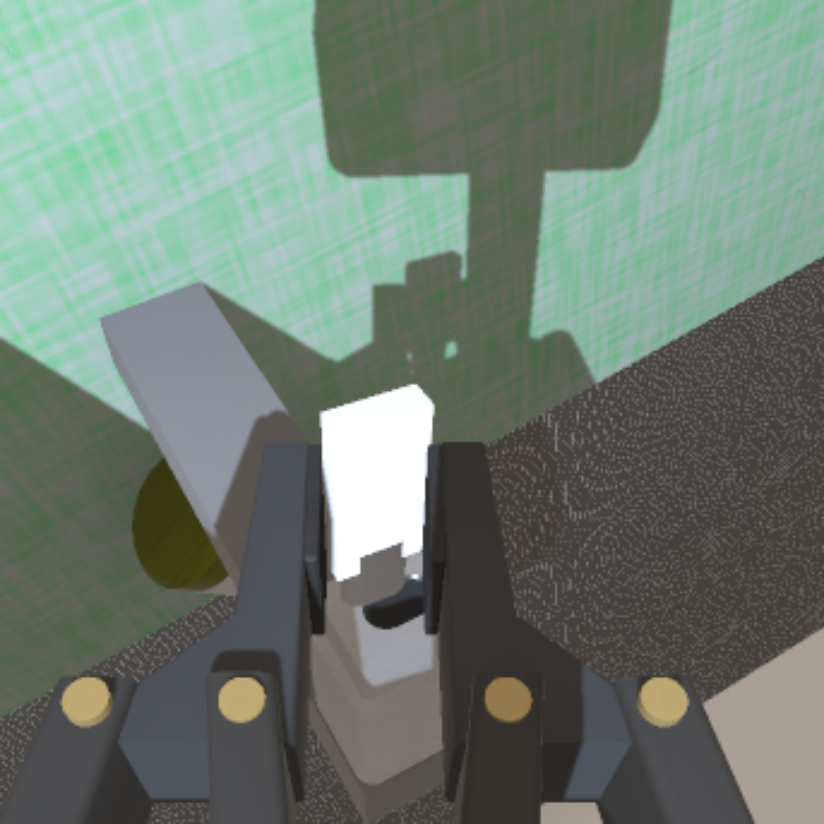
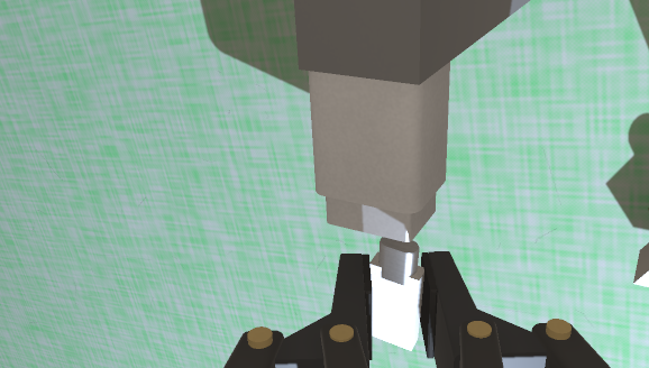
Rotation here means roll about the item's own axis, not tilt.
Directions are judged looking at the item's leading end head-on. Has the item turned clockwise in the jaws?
Yes
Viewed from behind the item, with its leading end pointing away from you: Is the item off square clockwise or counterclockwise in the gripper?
Counterclockwise
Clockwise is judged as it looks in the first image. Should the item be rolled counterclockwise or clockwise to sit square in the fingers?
Clockwise
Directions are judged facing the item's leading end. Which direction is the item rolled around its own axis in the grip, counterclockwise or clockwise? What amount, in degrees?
Clockwise, 27.5 degrees
